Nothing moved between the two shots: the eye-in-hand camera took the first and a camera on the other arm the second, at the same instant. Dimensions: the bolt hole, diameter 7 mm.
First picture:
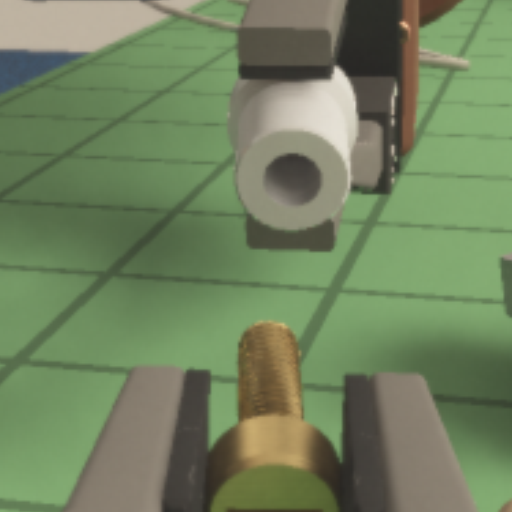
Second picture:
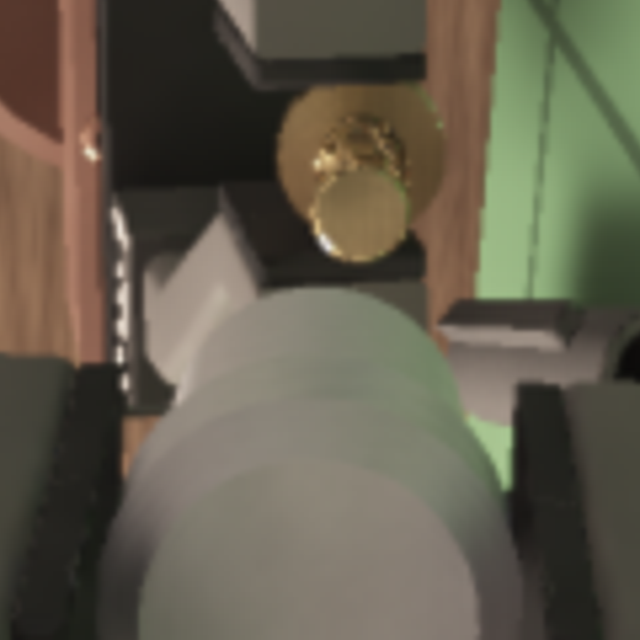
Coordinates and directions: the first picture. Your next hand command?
Swing the grasped fastener's back end 2.0° left, pivoting on its leading end. Shift the grasped fastener 0.002 m right and 0.002 m toward the camera. Then guide it straight in.
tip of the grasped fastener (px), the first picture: (268, 345)
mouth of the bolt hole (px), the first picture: (292, 180)
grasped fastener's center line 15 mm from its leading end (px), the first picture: (271, 441)
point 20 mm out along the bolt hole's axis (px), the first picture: (292, 262)
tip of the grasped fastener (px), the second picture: (360, 214)
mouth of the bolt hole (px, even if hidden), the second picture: (318, 426)
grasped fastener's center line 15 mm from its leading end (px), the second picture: (361, 168)
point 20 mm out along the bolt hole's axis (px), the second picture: (324, 311)
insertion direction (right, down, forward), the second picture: [0.01, 0.10, -1.00]
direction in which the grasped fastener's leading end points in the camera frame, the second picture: [0.00, 0.06, -1.00]
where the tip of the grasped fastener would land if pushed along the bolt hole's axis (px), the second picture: (360, 379)
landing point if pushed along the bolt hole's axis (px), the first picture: (272, 195)
